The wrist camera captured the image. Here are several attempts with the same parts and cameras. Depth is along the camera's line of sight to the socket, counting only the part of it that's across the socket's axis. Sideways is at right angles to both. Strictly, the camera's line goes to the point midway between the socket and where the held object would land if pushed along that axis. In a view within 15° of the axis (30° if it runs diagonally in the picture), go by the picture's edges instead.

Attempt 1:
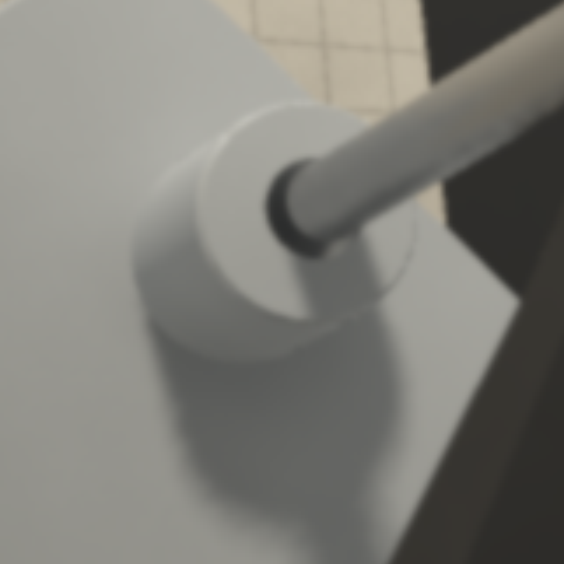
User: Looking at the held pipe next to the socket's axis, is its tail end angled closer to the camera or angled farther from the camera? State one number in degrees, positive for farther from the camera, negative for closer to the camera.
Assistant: 0
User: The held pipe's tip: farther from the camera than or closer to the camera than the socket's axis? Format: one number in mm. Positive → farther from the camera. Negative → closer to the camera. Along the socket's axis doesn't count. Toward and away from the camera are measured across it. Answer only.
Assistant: 0.0
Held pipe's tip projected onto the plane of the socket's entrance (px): (316, 207)
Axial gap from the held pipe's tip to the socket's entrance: 1.7 mm

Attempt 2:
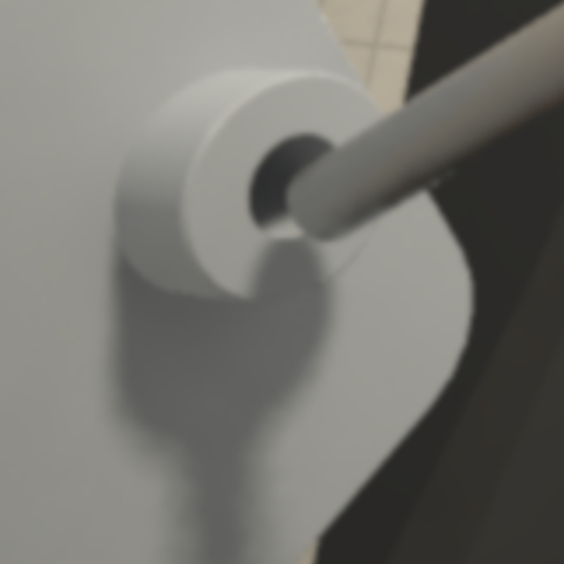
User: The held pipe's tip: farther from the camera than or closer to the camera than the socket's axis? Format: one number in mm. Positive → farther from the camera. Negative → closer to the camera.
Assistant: -0.8
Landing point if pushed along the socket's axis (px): (286, 196)
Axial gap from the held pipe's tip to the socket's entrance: 5.7 mm

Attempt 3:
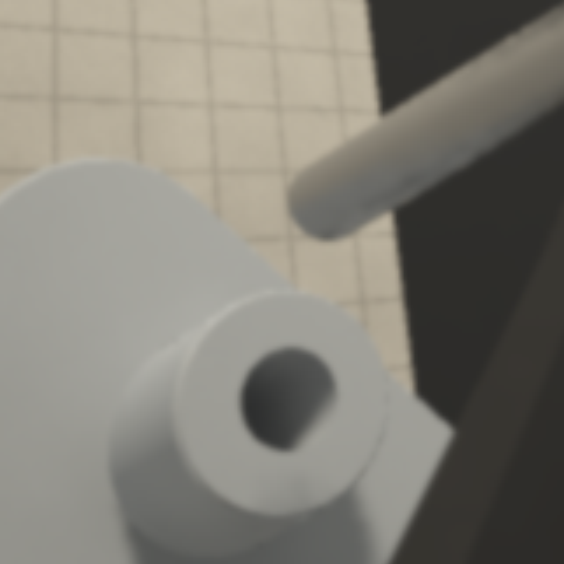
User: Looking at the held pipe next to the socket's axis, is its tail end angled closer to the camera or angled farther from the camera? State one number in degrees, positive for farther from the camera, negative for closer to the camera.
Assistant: -2
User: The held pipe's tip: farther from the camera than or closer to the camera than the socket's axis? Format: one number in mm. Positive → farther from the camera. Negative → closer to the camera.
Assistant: -0.2
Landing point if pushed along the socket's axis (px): (215, 273)
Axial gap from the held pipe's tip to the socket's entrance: 16.6 mm

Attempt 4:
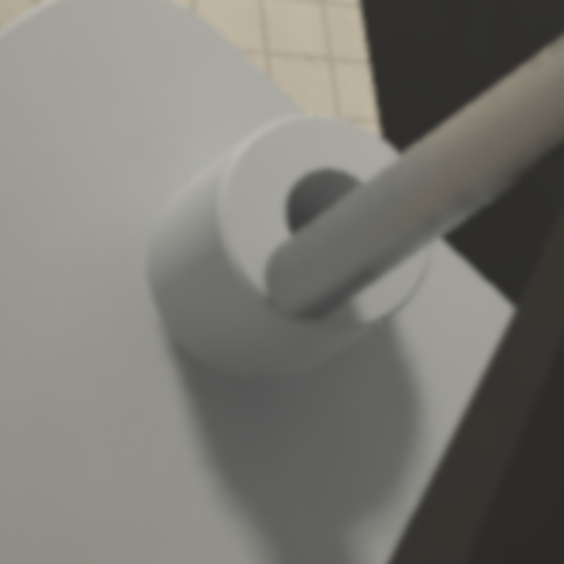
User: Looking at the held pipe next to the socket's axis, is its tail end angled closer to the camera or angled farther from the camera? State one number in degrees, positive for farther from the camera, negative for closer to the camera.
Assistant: 0
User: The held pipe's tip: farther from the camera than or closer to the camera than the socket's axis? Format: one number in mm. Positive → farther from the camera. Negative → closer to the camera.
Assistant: -6.0
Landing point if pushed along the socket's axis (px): (305, 279)
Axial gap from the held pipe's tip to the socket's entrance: 0.2 mm

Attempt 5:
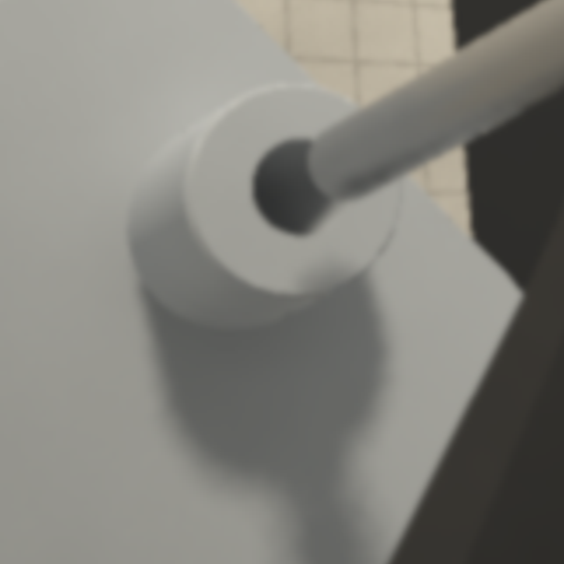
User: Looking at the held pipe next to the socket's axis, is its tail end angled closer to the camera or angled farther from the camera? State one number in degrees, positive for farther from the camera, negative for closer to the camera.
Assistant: 0
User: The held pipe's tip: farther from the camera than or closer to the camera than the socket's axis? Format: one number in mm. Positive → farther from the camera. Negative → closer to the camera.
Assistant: -0.2
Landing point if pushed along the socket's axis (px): (300, 188)
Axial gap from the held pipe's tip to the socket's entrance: 7.6 mm

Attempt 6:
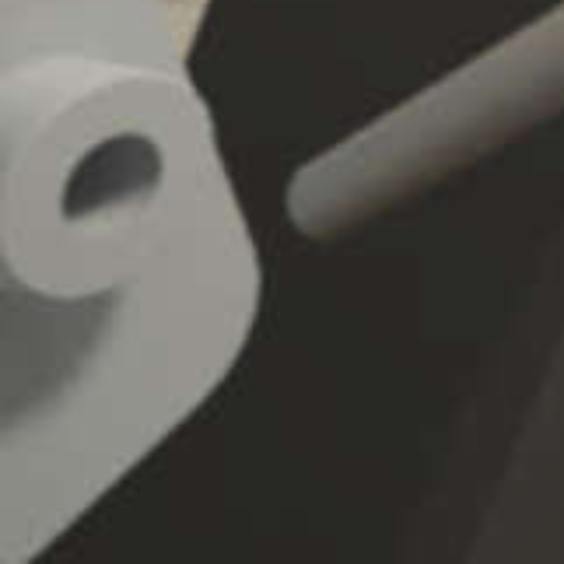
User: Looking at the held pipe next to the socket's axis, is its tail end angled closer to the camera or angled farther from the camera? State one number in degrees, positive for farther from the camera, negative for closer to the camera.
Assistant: -22
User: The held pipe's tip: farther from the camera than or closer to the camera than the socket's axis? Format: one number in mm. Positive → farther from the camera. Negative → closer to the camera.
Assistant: 2.0
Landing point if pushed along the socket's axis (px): (146, 157)
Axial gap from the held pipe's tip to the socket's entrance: 22.6 mm

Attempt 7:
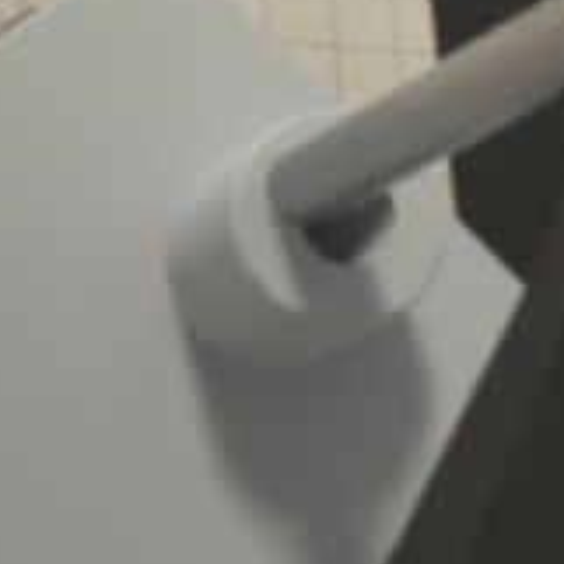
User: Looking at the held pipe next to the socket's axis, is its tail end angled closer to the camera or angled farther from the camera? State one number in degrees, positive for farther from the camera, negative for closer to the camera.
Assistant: 1
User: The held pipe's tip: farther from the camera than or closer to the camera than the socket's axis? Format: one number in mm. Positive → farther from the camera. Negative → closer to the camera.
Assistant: -2.3
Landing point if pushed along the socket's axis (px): (305, 188)
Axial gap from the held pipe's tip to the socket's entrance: 0.3 mm

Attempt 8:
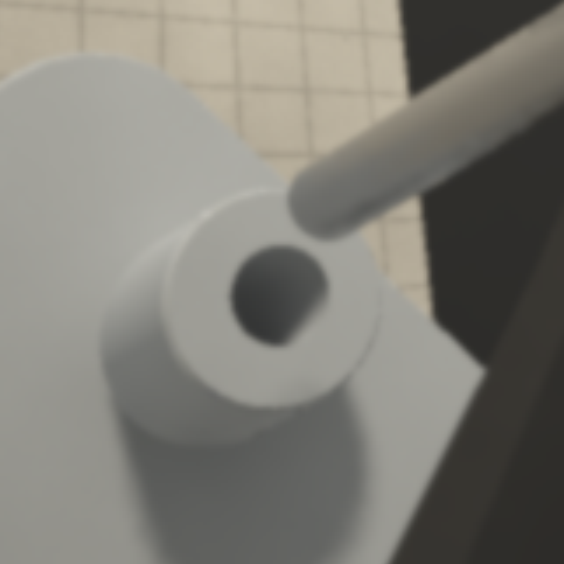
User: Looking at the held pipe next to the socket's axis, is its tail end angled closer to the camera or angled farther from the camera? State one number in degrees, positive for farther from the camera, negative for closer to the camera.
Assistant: 0
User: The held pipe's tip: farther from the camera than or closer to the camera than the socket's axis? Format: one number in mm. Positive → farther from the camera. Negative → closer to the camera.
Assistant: -0.5
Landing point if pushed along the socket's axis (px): (249, 248)
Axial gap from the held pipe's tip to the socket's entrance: 12.0 mm
